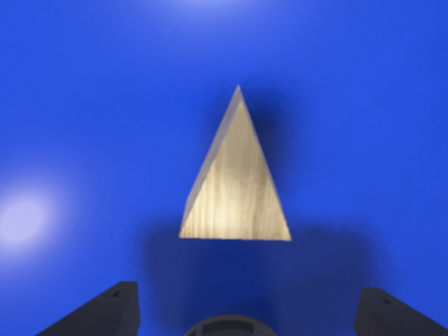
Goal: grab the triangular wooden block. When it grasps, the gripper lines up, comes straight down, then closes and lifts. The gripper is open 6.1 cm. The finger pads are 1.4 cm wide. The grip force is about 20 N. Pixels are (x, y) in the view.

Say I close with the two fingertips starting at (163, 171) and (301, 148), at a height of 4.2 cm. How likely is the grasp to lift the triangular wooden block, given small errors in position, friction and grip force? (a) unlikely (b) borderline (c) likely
b
